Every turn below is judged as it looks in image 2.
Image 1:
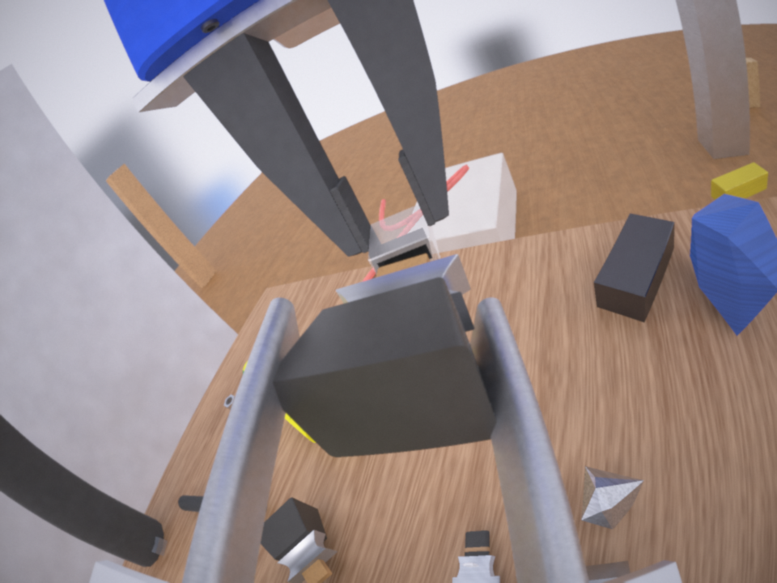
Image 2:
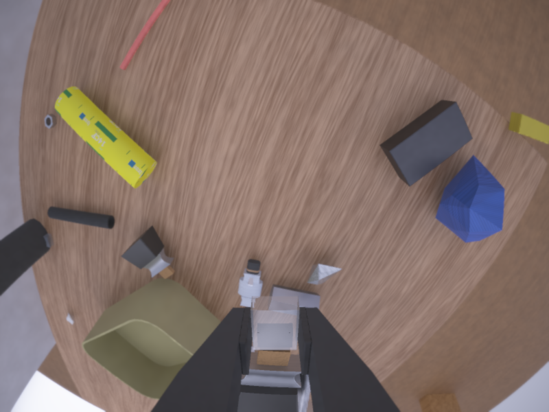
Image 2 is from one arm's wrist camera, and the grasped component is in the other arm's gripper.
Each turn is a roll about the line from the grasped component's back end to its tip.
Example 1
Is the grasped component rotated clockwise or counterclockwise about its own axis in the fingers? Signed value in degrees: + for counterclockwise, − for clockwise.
-23.8
